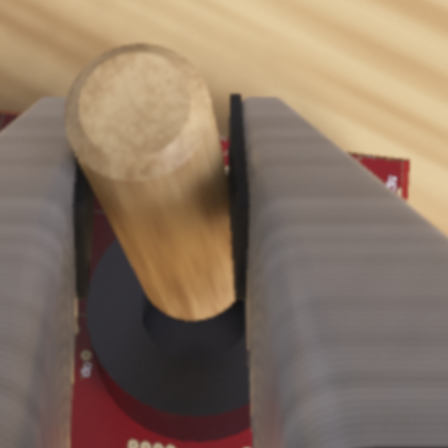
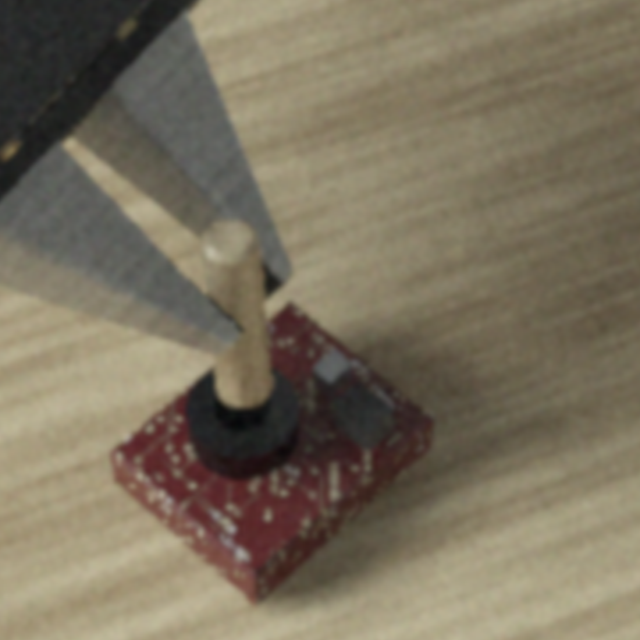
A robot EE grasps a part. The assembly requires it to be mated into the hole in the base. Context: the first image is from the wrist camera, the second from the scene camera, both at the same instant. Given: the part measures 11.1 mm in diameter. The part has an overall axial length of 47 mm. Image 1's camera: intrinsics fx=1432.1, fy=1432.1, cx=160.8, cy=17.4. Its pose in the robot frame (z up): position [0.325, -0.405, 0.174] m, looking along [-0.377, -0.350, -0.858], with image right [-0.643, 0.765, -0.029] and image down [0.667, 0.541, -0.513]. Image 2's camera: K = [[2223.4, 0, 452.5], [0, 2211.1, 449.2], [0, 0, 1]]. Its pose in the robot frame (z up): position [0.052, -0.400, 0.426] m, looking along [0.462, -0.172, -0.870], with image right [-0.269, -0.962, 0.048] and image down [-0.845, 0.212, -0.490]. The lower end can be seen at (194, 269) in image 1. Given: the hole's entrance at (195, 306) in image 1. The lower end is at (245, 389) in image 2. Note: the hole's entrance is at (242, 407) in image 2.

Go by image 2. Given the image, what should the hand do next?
Tilt the part's back end 7.6° towards the camera, pivoting on its lower end. Move the part 0.9 mm left and 0.6 mm away from the camera. Then guide it straight in.
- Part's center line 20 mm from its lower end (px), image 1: (173, 211)
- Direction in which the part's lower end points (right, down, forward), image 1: [0.12, 0.42, 0.90]
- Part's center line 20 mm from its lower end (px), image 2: (238, 327)
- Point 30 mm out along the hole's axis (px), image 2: (236, 331)
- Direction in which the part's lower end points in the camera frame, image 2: [-0.01, 0.60, 0.80]
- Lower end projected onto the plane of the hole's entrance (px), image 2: (246, 410)
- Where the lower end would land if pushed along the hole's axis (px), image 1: (195, 297)
